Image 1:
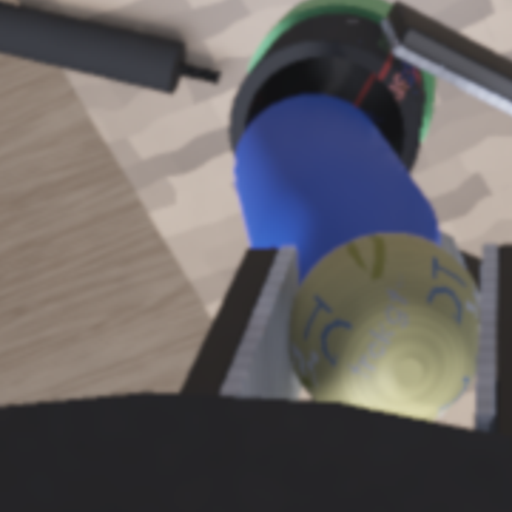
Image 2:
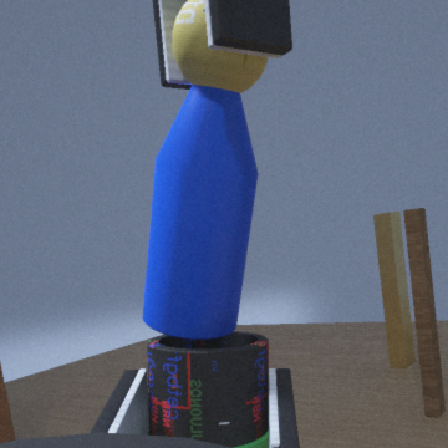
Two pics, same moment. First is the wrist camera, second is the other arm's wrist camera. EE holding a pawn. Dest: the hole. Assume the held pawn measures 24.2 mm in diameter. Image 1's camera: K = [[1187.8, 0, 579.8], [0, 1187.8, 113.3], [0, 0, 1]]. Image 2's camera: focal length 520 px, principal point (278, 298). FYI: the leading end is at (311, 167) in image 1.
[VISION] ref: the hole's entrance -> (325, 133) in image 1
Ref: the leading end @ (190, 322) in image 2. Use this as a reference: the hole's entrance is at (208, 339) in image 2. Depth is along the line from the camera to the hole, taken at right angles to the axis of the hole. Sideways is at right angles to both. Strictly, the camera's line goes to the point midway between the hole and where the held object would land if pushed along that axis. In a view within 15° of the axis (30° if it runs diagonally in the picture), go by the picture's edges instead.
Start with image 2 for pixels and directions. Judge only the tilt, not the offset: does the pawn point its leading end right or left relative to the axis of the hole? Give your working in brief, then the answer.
Leading end at (190, 322)
50 mm back along its center line: (212, 121)
If it were straight, that would be at (186, 124)
The difference has a component of 25.7 px right
At about 4.2 px/mm, that's 25.7 / 4.2 = 6.1 mm
Its tail end leans asin(6.1 / 50) = 7° that way, so its leading end points left
=> Left
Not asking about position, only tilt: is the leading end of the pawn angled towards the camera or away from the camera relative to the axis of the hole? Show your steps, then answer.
If it were straight, the pawn would be seen about 82° from end-on
It's seen about 69° from end-on
Its tail end leans 82 - 69 = 13° towards the camera, so its leading end points away from the camera
=> Away
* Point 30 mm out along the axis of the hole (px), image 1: (300, 192)
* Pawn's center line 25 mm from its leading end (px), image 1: (333, 215)
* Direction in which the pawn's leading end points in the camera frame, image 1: [-0.34, -0.23, 0.91]
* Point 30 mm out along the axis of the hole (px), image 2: (207, 224)
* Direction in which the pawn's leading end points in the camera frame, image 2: [-0.15, 0.94, 0.29]
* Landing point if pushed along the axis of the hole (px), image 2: (190, 340)
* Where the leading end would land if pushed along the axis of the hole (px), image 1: (314, 158)
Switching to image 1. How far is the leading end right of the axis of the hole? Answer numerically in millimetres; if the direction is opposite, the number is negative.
0.0
